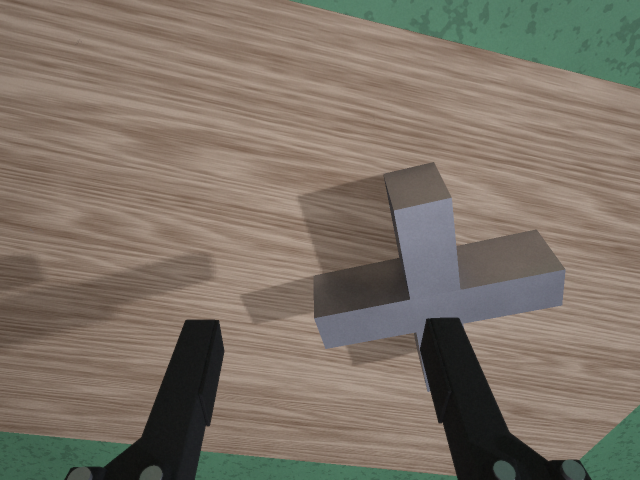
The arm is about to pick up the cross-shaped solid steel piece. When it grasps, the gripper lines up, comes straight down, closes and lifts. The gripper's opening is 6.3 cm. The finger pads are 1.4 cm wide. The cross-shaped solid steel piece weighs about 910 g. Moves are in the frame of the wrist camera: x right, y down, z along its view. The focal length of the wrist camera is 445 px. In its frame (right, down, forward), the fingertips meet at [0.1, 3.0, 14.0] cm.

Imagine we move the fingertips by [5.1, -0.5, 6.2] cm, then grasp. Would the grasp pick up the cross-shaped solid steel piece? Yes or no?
No

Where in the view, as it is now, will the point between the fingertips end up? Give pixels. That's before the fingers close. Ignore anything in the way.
[435, 293]

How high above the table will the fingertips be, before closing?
1.7 cm

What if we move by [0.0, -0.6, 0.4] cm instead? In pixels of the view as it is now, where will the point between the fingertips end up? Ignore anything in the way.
[321, 314]

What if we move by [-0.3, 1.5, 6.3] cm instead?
[316, 337]
